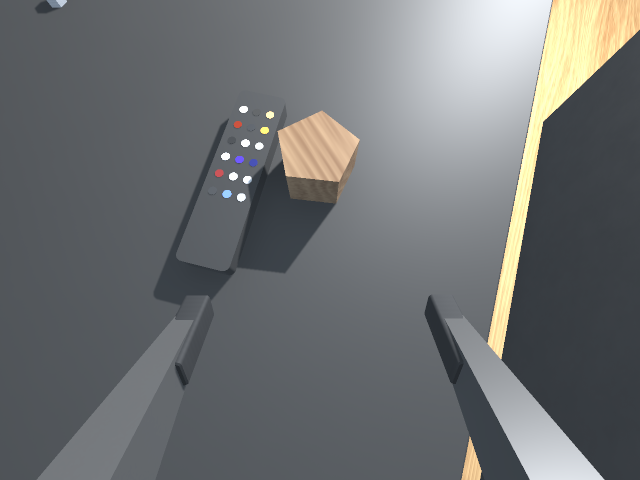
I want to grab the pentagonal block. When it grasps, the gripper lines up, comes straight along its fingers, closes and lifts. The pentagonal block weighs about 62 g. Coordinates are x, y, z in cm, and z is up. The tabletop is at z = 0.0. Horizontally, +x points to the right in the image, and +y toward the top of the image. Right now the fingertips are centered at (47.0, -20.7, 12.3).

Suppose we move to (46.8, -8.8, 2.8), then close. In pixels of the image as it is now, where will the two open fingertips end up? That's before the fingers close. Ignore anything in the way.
(265, 162) and (369, 161)

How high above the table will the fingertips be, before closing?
2.8 cm

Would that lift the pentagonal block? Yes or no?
Yes
